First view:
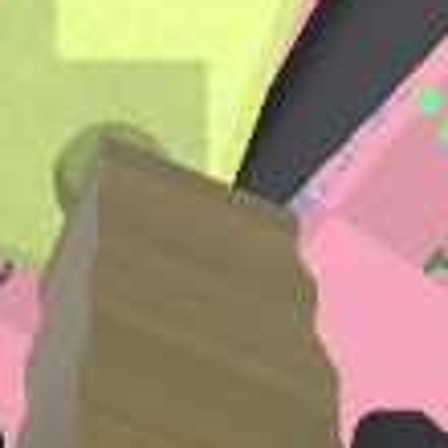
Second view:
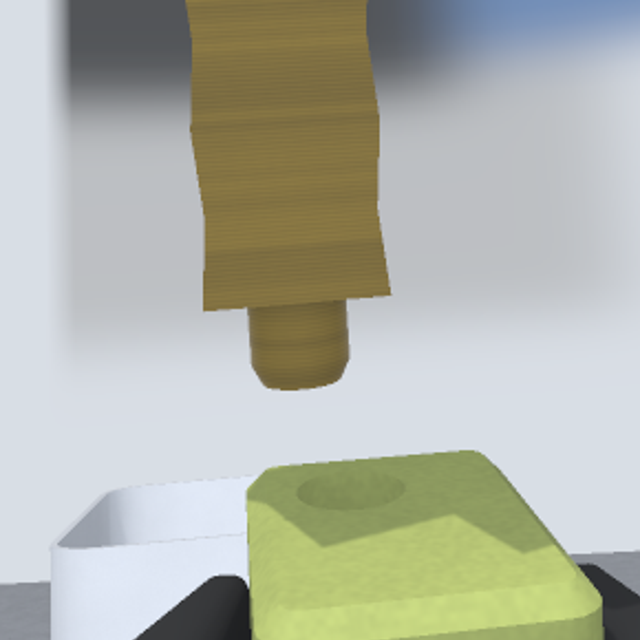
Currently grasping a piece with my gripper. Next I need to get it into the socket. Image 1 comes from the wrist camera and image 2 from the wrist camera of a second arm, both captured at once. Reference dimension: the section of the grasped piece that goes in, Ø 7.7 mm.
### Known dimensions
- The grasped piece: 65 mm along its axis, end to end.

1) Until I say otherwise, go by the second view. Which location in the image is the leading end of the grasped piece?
(302, 379)
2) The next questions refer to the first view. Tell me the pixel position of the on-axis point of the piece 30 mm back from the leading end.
(171, 398)
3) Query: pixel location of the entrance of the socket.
(113, 181)
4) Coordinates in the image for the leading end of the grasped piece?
(167, 215)
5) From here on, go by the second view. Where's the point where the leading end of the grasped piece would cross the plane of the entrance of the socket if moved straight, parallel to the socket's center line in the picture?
(306, 502)
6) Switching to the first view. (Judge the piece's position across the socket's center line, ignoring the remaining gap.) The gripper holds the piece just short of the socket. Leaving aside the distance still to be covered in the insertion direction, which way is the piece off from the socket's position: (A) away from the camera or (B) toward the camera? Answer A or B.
B
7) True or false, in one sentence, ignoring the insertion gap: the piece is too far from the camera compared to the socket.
False, it is not too far from the camera.
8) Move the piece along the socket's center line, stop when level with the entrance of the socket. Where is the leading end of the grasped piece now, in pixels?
(170, 175)
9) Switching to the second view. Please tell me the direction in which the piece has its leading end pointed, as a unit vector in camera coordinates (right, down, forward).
[0.07, 1.00, 0.02]
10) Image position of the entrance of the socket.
(350, 489)
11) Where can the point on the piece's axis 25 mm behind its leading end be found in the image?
(280, 59)
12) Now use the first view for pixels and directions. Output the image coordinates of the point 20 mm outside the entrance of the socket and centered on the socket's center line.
(96, 272)
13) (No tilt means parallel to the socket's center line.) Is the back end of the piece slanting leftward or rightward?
It slants rightward.
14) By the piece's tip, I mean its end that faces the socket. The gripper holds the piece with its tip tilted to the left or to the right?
The tip is tilted to the left.
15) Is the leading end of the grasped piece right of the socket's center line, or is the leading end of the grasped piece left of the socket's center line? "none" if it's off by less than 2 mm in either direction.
right
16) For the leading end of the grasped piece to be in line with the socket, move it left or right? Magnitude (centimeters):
left, 0.41 cm
